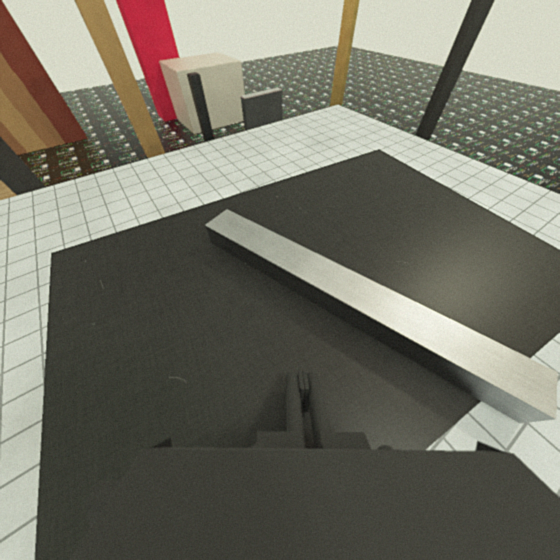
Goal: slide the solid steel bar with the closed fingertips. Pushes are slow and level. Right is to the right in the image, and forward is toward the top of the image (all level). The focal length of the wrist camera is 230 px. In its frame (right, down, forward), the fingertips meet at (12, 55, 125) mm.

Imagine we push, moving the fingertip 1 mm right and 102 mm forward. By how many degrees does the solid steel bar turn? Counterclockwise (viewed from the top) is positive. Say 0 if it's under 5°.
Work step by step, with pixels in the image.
The push goes from (302, 381) to (295, 246).
In the image, it goes mostly up.
The center of mass is at (337, 290).
The push's line passes left of the center of mass.
Pushing up, left of the center of mass, turns it clockwise.
Answer: -18

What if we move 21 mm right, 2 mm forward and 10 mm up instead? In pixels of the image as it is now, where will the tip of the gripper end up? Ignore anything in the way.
(343, 372)

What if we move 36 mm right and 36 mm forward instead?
(355, 321)

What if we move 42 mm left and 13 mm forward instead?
(228, 357)
